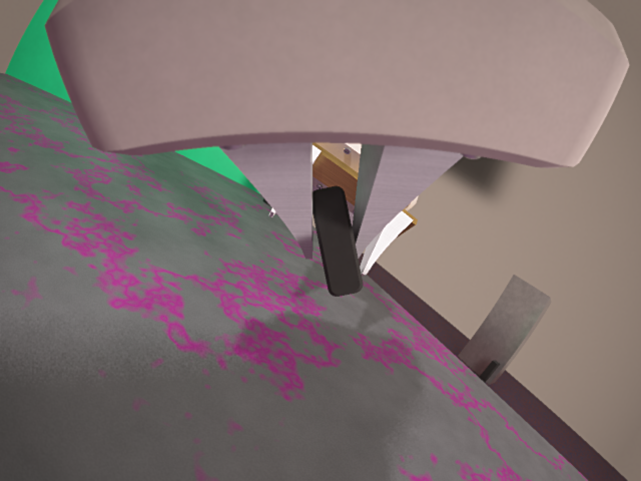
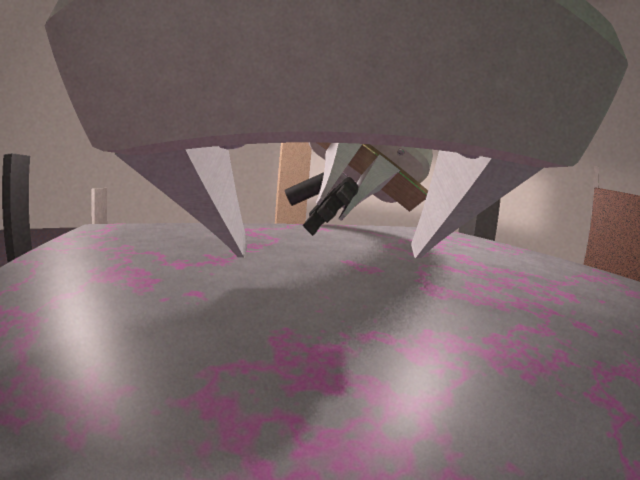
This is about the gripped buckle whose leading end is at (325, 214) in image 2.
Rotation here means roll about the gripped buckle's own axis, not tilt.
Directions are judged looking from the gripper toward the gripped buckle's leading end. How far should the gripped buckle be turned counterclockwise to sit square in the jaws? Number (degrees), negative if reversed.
-11
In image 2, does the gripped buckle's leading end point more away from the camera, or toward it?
Toward
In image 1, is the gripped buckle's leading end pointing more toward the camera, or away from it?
Away
